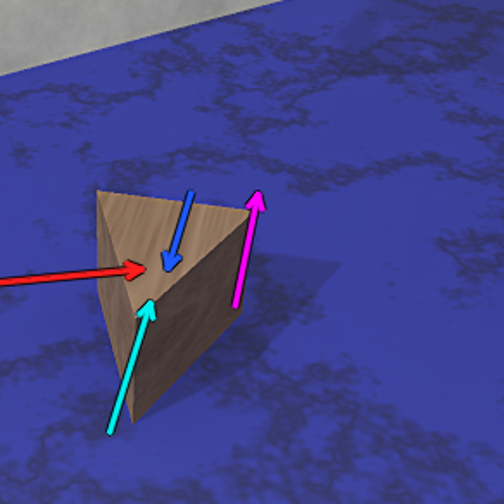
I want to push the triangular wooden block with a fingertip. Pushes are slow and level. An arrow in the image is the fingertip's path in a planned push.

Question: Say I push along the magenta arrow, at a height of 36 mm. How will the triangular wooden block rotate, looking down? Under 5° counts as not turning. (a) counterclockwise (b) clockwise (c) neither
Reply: a
